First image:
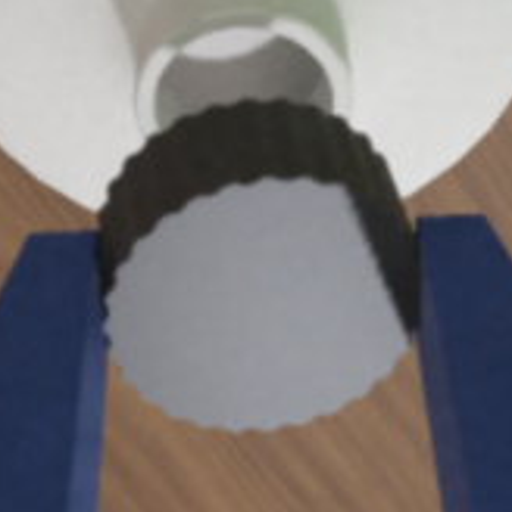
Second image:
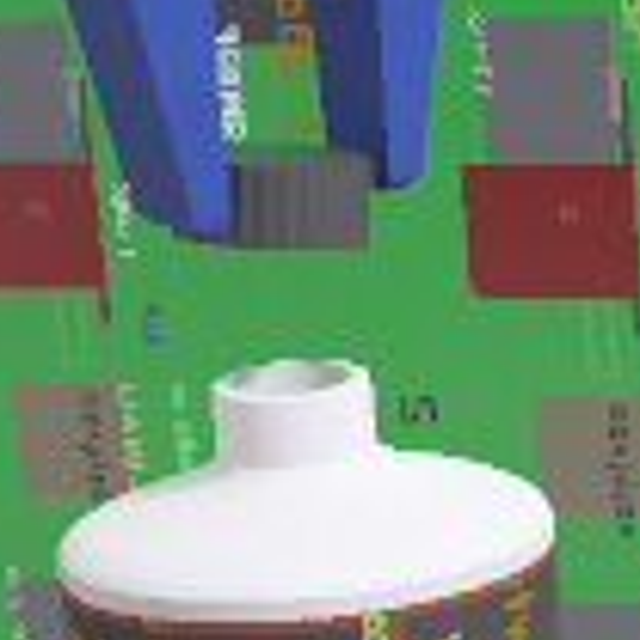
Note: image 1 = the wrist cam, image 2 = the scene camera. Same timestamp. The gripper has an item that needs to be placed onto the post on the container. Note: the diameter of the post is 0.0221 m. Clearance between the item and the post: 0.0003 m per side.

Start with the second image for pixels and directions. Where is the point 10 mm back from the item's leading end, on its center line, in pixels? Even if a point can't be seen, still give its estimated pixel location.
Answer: (271, 162)
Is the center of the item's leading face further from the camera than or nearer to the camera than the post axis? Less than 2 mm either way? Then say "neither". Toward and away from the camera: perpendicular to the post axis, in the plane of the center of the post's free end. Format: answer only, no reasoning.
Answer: neither
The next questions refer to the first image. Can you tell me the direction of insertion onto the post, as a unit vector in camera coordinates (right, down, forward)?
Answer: [-0.02, -0.43, 0.90]
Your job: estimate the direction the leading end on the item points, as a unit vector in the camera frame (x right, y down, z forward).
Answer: [-0.14, -0.43, 0.89]
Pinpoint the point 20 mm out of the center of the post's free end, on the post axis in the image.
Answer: (248, 234)
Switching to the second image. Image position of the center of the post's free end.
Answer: (290, 379)
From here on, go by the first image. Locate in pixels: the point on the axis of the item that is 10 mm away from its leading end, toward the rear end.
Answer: (266, 301)
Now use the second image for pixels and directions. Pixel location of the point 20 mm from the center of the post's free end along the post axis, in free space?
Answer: (276, 237)
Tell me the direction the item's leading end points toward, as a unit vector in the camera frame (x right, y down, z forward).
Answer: [-0.03, 0.95, 0.30]
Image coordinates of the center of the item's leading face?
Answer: (271, 235)
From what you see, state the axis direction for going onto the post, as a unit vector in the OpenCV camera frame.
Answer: [0.08, 0.93, 0.36]
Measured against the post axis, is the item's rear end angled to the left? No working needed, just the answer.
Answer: no
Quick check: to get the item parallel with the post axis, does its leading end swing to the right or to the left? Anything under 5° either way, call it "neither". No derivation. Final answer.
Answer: right
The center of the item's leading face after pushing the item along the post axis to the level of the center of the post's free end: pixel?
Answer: (285, 378)
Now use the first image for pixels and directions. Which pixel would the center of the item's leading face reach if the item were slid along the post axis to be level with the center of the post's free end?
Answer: (243, 94)
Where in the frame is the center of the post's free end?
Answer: (243, 105)
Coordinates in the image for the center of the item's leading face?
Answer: (248, 223)
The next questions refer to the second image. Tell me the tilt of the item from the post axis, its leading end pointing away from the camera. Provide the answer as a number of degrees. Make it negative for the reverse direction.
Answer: -3
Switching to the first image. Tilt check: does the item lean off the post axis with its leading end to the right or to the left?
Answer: left
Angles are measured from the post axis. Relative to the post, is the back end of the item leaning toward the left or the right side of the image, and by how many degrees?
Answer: Toward the right side, 7 degrees
